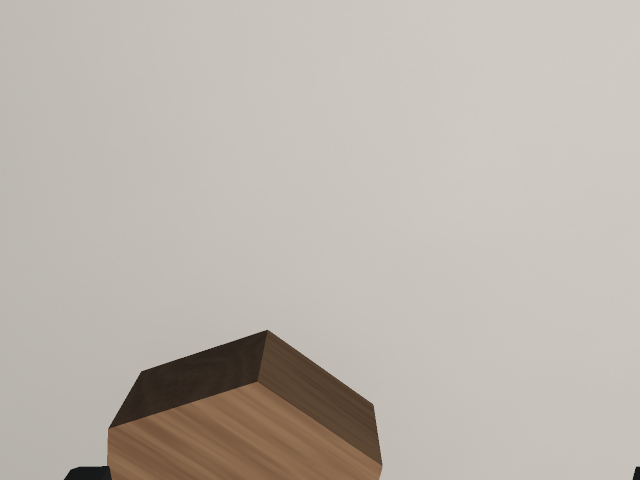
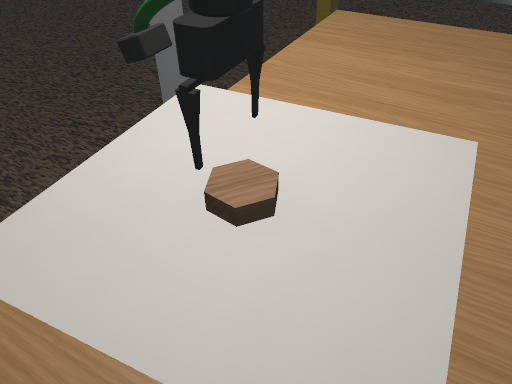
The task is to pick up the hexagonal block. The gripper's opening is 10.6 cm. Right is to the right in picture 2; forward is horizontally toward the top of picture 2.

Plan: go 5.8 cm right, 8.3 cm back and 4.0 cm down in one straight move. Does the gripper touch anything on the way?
No.
